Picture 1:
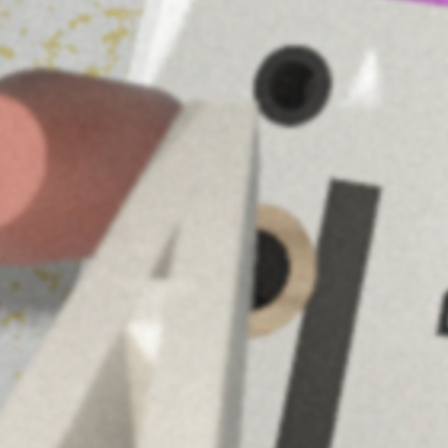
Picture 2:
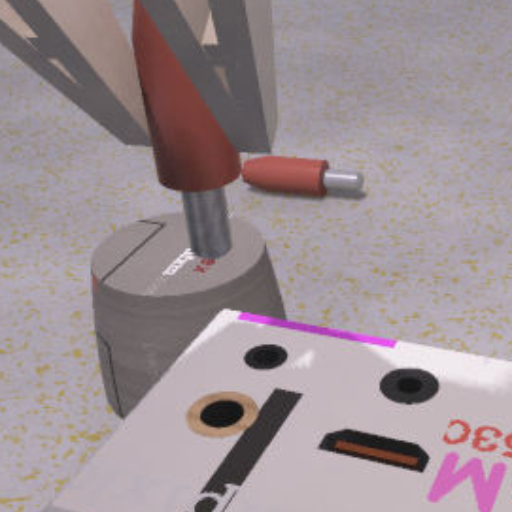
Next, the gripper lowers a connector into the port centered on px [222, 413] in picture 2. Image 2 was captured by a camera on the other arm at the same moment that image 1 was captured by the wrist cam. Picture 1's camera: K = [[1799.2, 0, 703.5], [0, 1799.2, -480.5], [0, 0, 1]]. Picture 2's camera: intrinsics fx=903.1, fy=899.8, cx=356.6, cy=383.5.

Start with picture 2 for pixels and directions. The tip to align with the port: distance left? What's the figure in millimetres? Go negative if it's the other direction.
2.1
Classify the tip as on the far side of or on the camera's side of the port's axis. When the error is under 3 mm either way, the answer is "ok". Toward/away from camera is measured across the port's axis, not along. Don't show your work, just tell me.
Far side
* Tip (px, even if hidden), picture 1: (174, 169)
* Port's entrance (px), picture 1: (252, 269)
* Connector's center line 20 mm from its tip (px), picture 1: (77, 166)
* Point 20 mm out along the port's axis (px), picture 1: (182, 283)
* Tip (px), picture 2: (212, 252)
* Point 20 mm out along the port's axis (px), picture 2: (201, 290)
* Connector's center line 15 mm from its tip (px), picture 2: (195, 142)
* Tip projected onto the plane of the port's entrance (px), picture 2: (232, 381)
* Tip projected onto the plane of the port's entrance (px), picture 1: (248, 171)
